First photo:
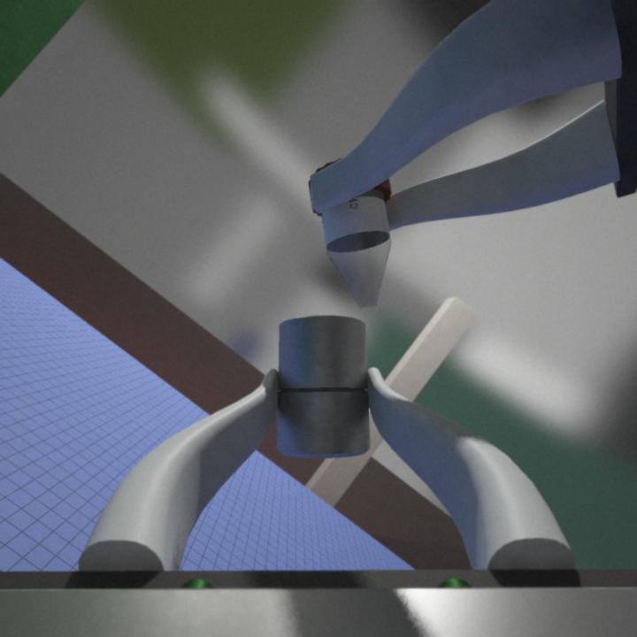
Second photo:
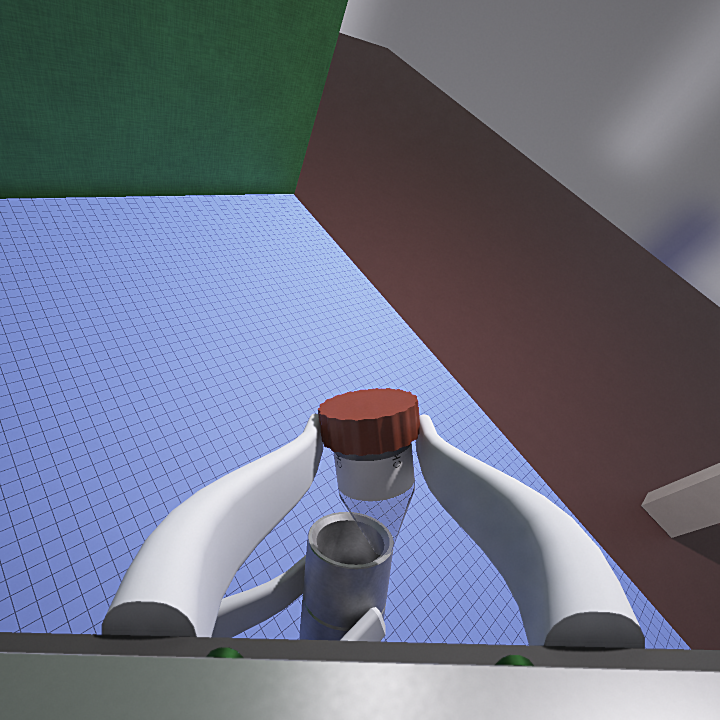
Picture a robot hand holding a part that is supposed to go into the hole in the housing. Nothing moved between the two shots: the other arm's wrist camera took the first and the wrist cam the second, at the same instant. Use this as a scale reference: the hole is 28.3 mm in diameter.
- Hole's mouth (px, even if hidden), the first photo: (322,325)
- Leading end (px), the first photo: (368,307)
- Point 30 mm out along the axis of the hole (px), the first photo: (321,258)
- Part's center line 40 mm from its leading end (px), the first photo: (353,216)
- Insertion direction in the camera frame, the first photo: [0.01, 0.97, -0.23]
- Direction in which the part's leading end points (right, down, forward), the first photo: [0.15, 0.99, -0.08]
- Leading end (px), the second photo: (383,548)
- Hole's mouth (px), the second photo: (351,536)
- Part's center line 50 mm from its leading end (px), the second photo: (369,422)
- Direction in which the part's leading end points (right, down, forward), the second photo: [0.11, 0.98, 0.19]
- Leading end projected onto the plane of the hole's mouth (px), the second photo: (381,566)
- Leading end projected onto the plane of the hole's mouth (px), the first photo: (369,324)

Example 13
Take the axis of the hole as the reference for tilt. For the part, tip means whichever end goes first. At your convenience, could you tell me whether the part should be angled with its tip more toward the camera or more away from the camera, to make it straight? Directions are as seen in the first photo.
Toward

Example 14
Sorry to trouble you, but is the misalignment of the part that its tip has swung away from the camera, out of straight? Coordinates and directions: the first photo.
Yes

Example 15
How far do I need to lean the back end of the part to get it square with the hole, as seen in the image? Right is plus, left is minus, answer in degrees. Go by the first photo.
7°

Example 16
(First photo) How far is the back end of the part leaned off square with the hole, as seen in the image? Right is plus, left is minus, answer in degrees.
-7°

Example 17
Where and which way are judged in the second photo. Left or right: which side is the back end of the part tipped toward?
Left

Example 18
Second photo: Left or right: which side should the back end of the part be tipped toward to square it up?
Right
